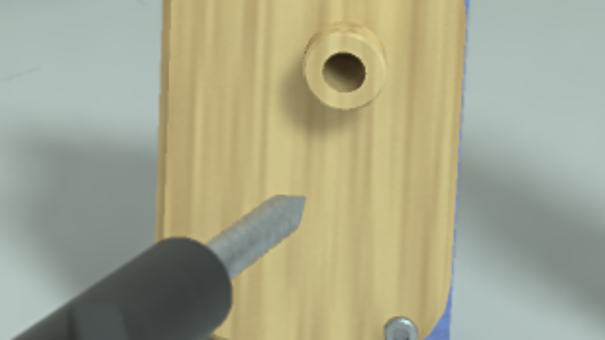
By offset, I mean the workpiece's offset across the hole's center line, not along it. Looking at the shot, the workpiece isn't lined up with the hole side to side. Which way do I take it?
Right
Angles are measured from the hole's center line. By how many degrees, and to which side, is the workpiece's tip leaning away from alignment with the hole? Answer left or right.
17 degrees, right
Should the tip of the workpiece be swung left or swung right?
It should be swung left.
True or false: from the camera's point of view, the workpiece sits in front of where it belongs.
True
